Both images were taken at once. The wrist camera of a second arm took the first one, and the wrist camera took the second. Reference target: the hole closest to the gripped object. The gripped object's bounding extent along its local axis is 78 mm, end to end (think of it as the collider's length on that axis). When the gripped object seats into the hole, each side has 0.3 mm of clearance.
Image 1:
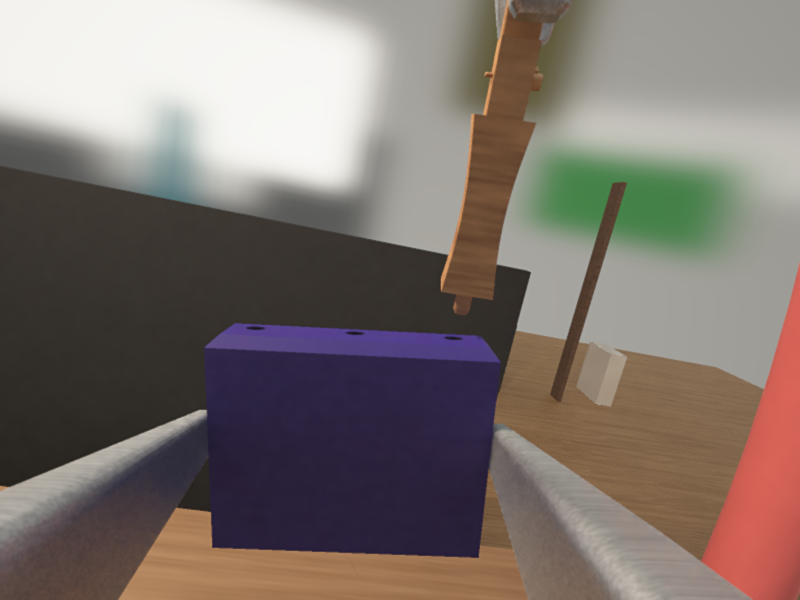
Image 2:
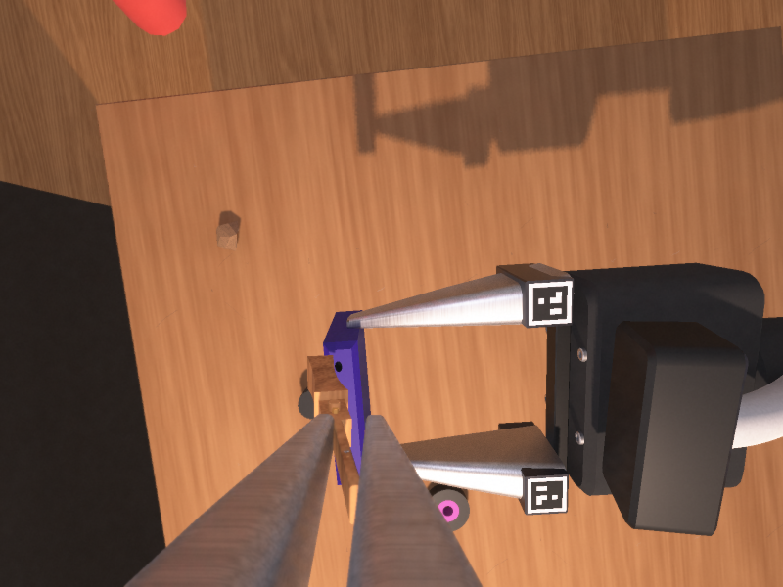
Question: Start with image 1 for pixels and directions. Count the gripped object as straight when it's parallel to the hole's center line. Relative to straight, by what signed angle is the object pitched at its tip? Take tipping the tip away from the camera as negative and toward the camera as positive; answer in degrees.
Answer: -12°
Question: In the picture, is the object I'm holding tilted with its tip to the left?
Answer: Yes
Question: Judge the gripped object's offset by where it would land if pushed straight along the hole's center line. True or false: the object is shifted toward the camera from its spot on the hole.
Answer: False
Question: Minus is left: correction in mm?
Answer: -1.0 mm
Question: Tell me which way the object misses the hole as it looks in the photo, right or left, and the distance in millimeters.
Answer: Right, 1.0 millimeters
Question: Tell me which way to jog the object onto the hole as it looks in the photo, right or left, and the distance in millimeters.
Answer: Left, 1.0 millimeters
